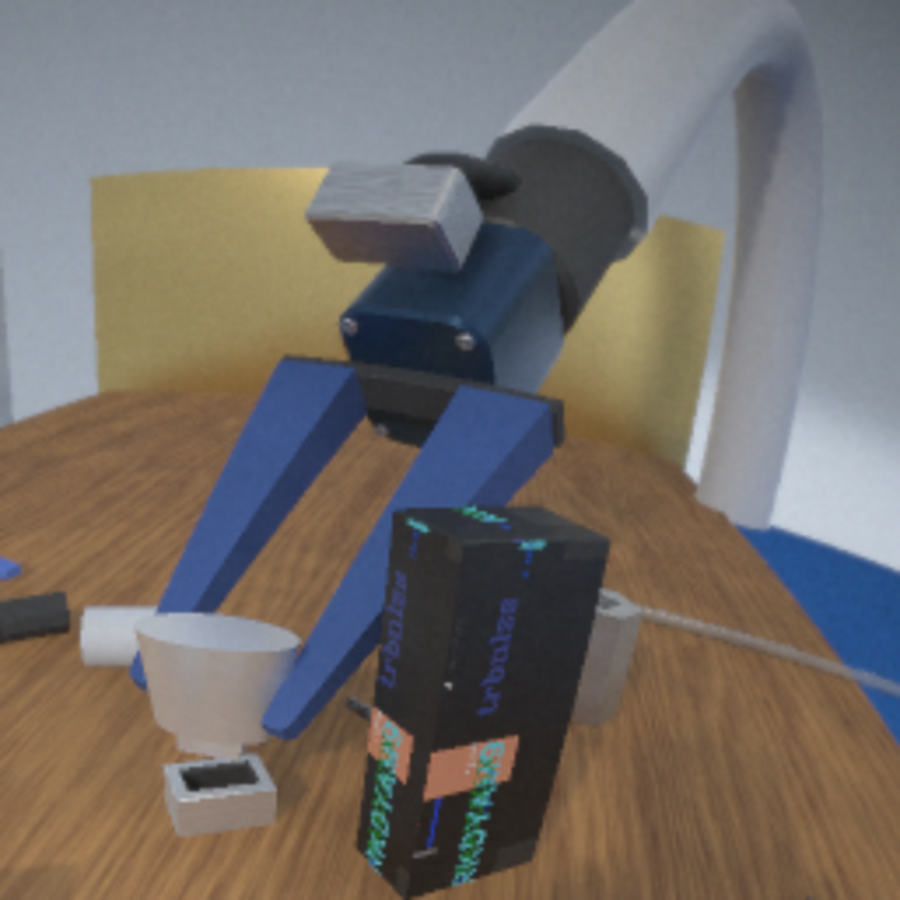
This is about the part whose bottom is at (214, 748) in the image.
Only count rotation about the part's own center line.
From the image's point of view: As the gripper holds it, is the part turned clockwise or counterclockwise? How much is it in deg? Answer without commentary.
18° counterclockwise
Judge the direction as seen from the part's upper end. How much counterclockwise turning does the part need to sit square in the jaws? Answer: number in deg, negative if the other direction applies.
-18
